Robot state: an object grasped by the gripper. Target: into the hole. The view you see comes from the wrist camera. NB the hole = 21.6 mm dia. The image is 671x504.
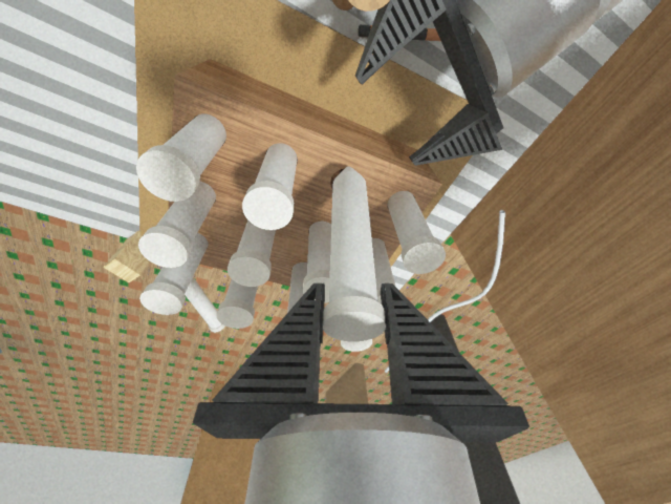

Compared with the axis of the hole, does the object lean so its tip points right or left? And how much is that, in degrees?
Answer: 4° right
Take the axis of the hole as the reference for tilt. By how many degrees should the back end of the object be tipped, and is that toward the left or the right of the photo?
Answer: 4°, toward the right.
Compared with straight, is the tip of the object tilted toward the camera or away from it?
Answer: The tip is tilted 7° toward the camera.
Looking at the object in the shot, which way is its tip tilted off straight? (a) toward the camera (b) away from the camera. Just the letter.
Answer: a
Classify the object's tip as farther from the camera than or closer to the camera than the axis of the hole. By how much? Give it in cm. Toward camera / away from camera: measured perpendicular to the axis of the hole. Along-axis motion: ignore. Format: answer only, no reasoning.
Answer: 1.3 cm closer
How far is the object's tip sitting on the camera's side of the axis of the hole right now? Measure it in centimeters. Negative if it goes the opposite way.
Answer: 1.3
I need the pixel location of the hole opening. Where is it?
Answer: (345, 182)
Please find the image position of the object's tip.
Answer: (348, 169)
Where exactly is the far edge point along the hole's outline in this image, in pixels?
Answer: (347, 195)
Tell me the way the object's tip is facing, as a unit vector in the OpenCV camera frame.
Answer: [0.01, -0.74, 0.67]
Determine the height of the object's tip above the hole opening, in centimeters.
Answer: 0.8
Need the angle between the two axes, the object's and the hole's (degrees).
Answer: 8
